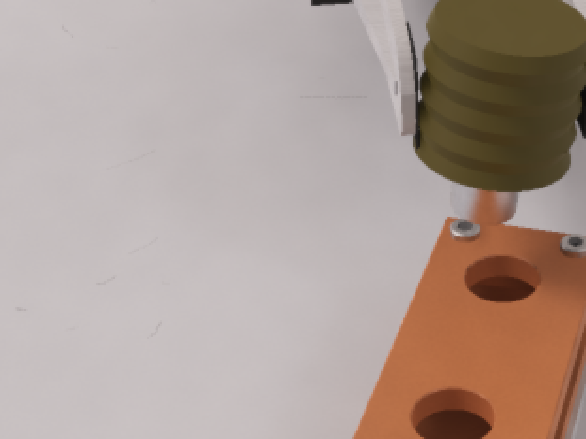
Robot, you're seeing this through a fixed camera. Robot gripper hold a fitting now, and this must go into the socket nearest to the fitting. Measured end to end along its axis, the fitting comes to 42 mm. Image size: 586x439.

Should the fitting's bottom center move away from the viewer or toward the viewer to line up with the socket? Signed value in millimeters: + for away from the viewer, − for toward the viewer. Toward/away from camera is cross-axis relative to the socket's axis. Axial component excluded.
-2.2
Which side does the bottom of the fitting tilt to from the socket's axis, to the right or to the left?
left
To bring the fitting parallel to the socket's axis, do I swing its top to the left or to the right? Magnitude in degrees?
left, 7°
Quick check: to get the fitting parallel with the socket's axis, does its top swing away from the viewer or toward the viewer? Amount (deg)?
toward, 3°
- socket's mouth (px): [502, 277]
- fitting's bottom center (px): [482, 207]
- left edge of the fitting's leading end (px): [451, 203]
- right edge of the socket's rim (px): [539, 278]
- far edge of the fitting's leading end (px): [482, 190]
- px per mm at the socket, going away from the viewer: 3.0
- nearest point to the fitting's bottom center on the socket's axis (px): [503, 213]
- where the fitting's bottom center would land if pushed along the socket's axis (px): [482, 271]
